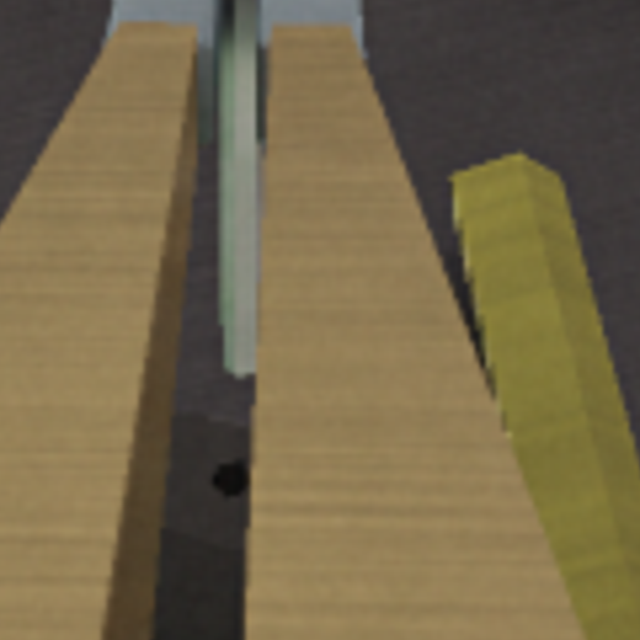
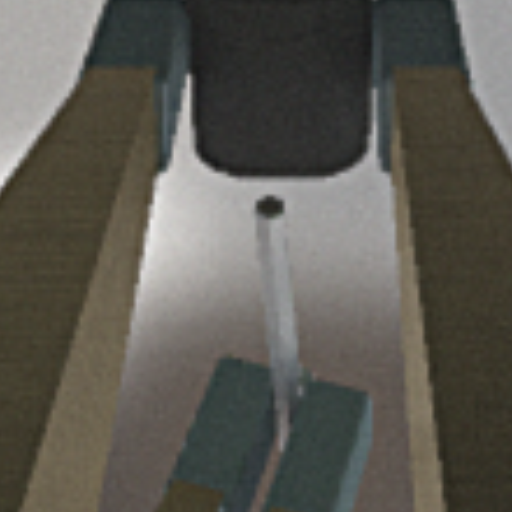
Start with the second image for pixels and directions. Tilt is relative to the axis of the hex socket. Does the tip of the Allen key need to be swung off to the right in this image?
Yes.
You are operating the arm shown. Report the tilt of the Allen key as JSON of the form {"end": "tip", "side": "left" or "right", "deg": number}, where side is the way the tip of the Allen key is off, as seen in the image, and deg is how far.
{"end": "tip", "side": "left", "deg": 3}
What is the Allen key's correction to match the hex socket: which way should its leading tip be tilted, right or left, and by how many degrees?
Right, 3 degrees
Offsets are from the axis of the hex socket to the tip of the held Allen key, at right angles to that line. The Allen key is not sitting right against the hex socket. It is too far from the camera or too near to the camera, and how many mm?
Too far from the camera, by 3.4 mm.
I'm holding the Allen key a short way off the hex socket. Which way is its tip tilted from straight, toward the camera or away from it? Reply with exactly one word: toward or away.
toward
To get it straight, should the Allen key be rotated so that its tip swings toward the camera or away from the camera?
Away from the camera
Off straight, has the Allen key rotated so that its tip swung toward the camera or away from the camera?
Toward the camera
